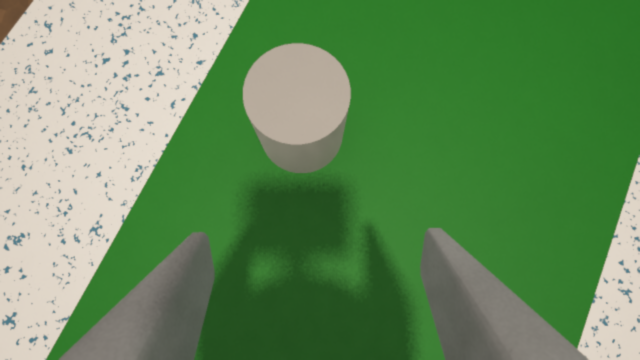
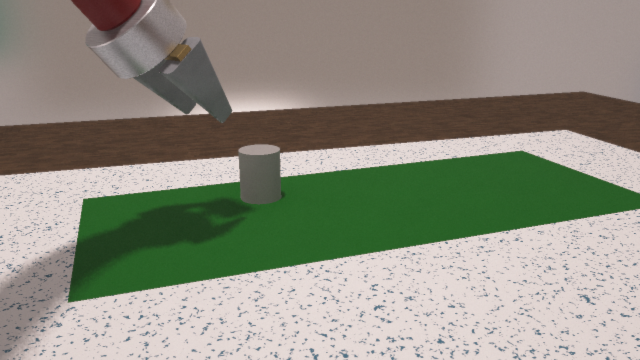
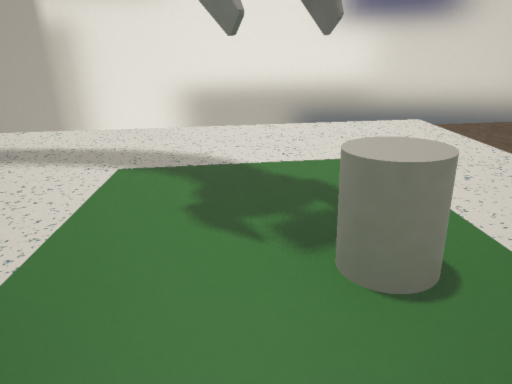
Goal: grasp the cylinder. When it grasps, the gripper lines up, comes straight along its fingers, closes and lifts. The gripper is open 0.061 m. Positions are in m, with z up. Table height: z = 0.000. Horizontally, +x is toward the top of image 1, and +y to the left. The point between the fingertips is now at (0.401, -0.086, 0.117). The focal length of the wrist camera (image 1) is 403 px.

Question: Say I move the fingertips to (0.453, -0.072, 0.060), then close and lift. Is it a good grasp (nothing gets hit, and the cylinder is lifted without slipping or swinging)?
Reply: No.

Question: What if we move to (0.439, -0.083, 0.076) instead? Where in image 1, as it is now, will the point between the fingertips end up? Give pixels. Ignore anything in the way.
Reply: (310, 159)

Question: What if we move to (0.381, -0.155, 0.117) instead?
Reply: (561, 325)
